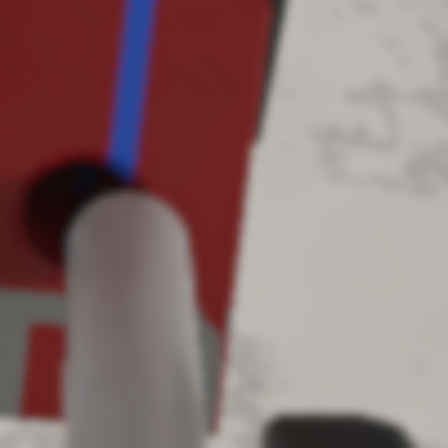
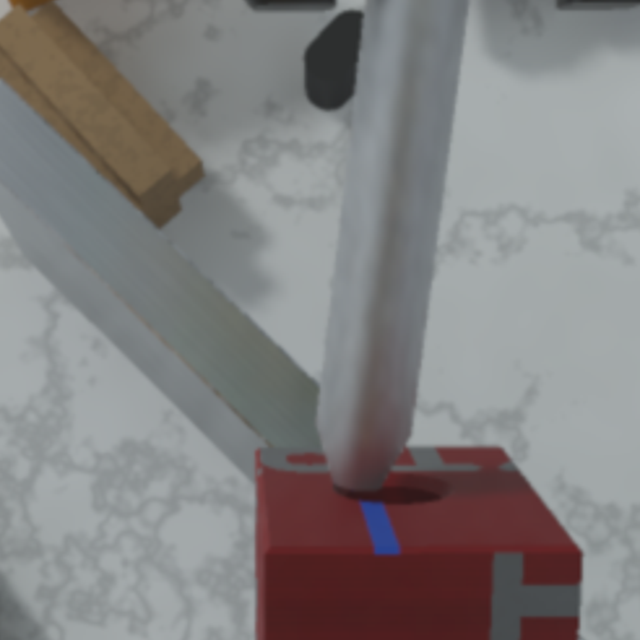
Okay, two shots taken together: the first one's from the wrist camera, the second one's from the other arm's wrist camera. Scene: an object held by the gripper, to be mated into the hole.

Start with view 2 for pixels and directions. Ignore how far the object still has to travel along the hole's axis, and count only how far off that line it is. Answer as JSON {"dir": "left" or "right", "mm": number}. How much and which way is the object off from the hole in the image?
{"dir": "left", "mm": 2}
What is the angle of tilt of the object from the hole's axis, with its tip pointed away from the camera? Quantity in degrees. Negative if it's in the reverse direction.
-1
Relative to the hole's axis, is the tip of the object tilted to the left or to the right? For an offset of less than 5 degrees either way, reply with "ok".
Left
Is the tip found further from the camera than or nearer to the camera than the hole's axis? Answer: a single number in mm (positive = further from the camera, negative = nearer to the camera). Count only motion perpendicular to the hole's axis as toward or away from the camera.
0
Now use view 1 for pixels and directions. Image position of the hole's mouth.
(82,220)
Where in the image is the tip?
(127,224)
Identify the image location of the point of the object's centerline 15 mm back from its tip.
(131,330)
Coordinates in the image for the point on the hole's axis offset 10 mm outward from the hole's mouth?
(102,289)
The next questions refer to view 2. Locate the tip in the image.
(356,484)
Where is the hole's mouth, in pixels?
(393,487)
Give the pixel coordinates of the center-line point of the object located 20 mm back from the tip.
(393,190)
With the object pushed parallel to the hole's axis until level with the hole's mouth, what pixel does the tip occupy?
(356,488)
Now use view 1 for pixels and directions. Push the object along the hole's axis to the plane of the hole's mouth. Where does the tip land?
(127,222)
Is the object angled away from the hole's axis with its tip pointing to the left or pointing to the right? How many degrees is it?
6 degrees right
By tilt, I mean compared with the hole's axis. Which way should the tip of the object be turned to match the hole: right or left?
Left
